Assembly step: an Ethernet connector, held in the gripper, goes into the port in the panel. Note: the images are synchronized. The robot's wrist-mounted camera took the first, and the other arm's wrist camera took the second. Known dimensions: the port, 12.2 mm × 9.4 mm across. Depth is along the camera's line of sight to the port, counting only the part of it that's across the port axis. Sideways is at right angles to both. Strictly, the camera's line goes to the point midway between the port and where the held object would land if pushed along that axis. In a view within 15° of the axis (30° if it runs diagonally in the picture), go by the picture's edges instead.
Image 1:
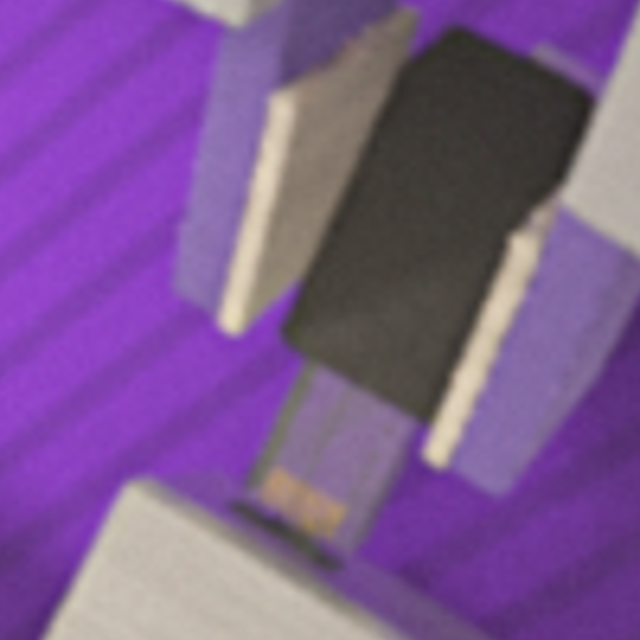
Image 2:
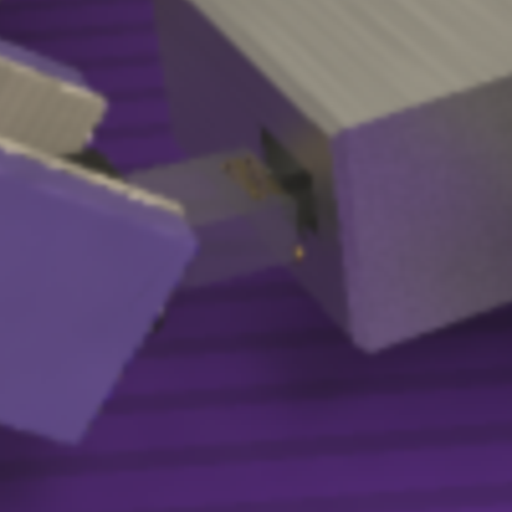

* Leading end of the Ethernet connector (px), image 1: [302, 519]
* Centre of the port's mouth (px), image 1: [286, 535]
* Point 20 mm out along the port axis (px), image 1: [386, 352]
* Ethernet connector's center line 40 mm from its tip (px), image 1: [486, 144]
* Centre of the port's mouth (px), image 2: [288, 178]
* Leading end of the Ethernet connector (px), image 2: [272, 201]
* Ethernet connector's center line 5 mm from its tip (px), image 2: [226, 213]
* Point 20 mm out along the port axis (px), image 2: [96, 242]
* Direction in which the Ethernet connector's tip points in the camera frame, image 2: [0.88, -0.21, 0.42]
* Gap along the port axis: 1.8 mm
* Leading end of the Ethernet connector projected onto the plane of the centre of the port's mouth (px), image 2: [289, 196]
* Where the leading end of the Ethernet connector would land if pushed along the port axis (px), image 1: [293, 535]

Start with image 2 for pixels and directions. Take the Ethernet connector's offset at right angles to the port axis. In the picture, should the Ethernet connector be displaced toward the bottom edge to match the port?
No

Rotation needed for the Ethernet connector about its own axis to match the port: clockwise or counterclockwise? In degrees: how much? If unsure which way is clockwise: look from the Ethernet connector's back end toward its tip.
Counterclockwise, 2°

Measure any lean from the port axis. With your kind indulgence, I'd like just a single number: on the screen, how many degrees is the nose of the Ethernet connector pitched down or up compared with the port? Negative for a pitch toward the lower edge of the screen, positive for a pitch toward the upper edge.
-4°

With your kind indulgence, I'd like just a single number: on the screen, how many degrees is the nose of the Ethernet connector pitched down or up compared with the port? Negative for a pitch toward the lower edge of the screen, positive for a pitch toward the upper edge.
-4°

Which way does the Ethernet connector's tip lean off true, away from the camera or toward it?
Away

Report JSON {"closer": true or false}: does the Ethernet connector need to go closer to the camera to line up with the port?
{"closer": true}

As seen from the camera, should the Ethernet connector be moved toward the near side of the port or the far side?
near

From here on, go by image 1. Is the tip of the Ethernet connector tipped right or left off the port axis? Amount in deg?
Right, 2°
